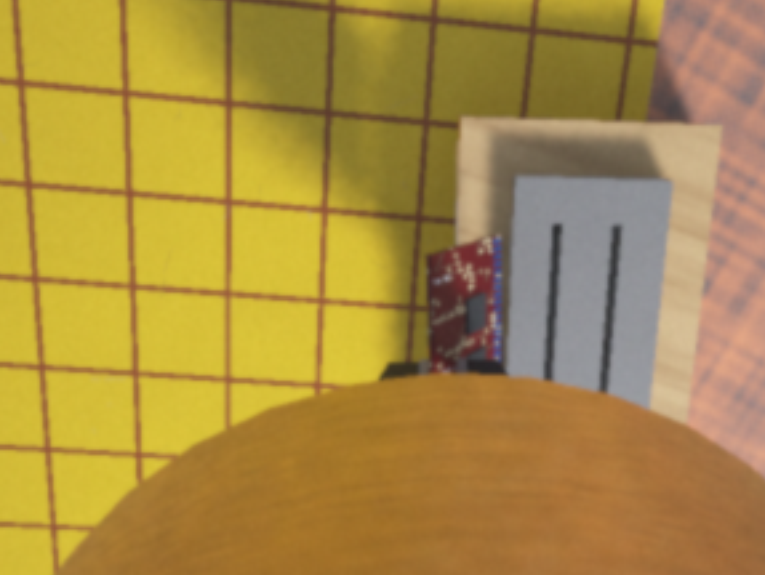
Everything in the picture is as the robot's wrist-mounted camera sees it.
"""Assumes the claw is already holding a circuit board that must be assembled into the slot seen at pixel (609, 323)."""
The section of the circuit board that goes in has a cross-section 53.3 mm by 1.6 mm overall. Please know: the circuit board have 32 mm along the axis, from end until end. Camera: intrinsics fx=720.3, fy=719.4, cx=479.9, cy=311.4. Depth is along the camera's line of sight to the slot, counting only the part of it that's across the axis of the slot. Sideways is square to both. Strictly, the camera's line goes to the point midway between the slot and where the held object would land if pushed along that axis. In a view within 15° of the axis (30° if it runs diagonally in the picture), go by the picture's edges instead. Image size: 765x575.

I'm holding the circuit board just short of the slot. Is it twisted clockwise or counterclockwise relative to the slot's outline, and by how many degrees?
Counterclockwise, 3 degrees.

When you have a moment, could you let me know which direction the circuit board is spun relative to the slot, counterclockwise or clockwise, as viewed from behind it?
Counterclockwise

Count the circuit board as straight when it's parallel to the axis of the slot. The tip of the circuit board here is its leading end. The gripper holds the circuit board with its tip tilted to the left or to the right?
The tip is tilted to the right.

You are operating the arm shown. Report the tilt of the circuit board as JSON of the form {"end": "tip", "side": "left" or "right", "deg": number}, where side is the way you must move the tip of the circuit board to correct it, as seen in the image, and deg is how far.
{"end": "tip", "side": "left", "deg": 28}

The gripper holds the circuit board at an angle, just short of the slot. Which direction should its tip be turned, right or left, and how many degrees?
Left, 28 degrees

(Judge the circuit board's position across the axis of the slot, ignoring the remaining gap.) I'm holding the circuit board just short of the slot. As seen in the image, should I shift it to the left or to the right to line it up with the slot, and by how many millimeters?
To the right, 27 mm

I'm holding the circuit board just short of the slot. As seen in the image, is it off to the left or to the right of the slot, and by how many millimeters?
To the left, 27 mm

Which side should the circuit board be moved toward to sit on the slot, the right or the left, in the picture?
right

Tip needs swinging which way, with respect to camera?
Toward the camera.
